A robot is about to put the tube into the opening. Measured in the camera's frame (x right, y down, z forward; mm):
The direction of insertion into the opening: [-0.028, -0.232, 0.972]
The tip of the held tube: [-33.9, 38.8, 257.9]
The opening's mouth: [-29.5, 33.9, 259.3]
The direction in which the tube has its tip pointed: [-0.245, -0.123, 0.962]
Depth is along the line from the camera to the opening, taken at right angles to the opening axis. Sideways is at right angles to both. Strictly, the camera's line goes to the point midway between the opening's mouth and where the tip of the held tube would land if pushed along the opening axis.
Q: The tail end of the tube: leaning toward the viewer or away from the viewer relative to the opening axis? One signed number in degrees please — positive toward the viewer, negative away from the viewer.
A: +9
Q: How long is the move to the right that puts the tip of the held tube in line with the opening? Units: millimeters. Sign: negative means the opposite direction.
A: +3.2
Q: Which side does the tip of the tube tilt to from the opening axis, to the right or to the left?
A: left
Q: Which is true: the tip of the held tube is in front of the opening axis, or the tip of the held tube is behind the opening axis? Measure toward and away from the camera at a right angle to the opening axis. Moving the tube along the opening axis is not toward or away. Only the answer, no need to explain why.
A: behind
